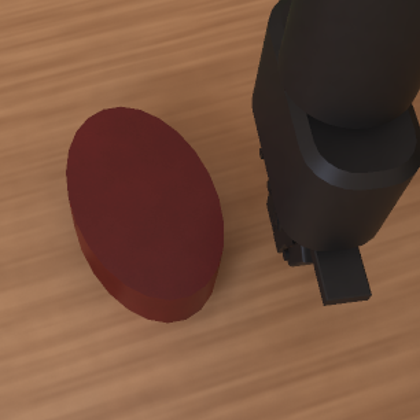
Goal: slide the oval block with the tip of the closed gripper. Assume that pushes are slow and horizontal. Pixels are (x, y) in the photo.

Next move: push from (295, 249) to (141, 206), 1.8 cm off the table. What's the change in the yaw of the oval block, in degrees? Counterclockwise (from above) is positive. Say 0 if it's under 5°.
0
